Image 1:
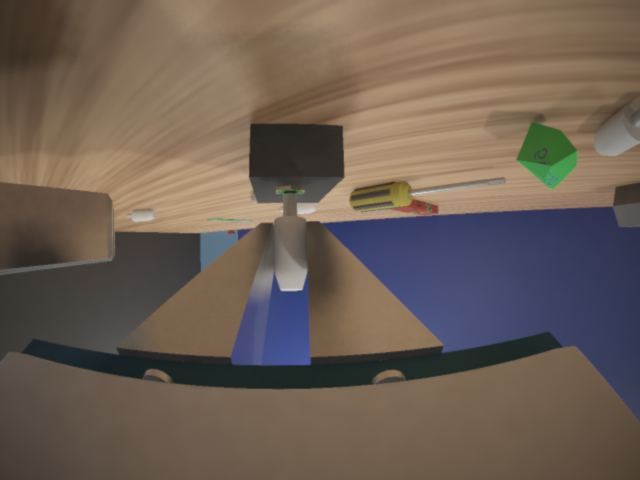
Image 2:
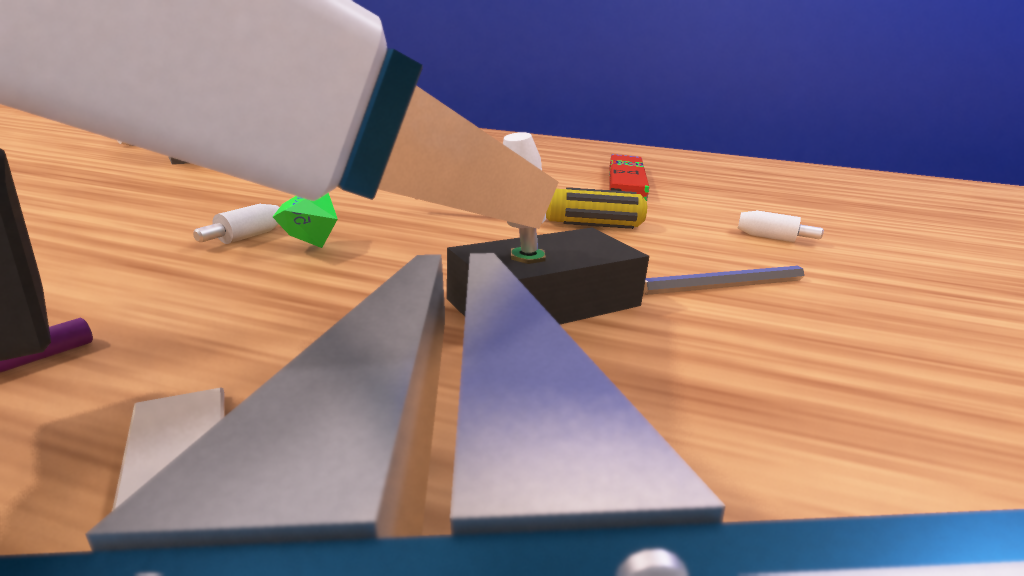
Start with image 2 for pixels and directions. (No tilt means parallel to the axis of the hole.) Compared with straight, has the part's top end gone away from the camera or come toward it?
Toward
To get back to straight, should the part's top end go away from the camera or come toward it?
Away
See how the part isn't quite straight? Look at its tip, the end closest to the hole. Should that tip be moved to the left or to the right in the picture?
Left
